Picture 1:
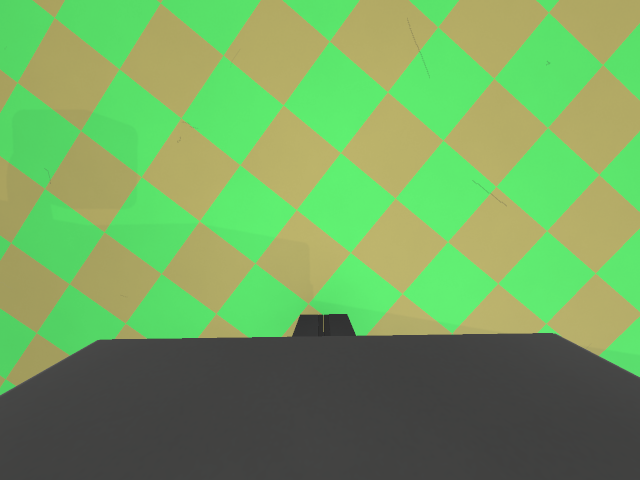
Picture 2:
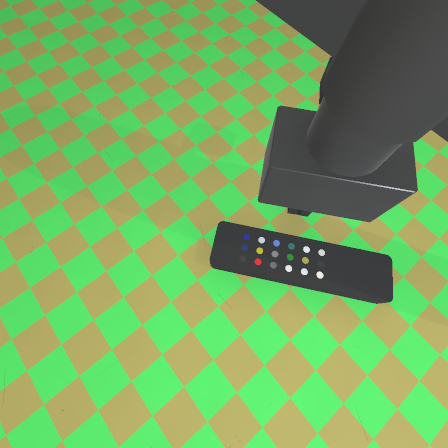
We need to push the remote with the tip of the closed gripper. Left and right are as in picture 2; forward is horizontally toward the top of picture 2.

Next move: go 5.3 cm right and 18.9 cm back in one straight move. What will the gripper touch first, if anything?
The remote
